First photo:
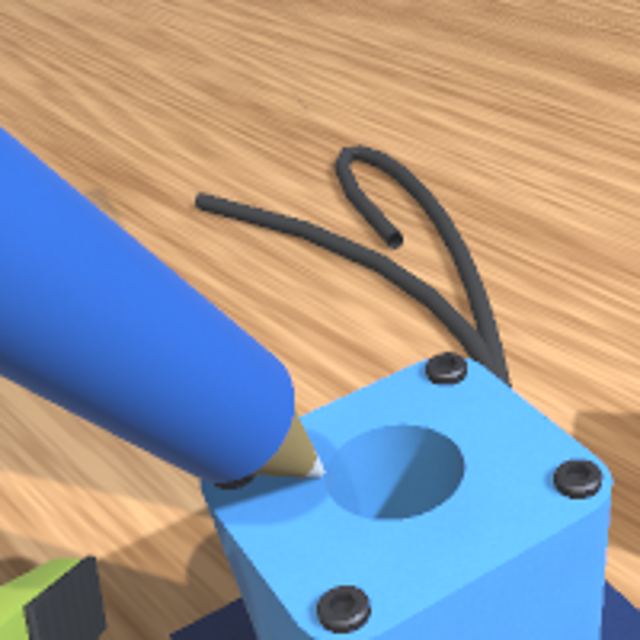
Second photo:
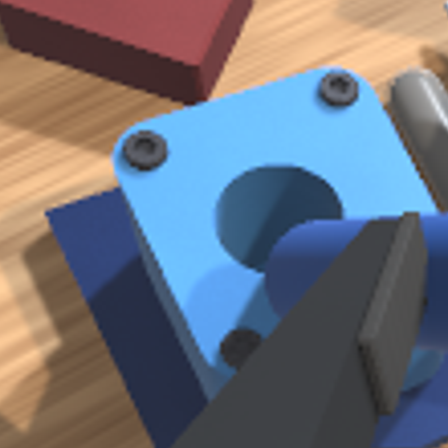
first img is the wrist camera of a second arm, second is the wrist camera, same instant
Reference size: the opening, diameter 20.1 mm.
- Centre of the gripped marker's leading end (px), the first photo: [318, 472]
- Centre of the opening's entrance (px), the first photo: [394, 470]
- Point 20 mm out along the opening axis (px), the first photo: [376, 353]
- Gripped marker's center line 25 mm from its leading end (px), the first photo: [217, 405]
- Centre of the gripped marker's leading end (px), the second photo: [267, 277]
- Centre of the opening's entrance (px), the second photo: [280, 218]
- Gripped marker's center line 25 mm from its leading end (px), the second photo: [331, 279]
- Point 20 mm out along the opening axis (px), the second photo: [276, 163]
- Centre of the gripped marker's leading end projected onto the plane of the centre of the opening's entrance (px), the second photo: [268, 279]
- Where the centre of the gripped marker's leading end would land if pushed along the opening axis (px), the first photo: [319, 475]
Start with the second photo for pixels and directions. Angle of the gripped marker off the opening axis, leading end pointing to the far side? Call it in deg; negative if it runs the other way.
+24
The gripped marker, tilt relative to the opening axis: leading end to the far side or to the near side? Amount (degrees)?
Far side, 24°
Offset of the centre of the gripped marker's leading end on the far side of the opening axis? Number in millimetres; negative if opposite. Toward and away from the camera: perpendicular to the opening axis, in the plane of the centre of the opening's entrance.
-10.5
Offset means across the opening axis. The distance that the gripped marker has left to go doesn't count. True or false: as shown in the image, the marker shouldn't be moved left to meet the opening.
True
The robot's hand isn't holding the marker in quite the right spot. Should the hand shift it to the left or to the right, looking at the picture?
It should shift it to the right.
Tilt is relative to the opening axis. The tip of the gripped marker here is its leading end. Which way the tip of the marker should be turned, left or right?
It should be turned to the right.
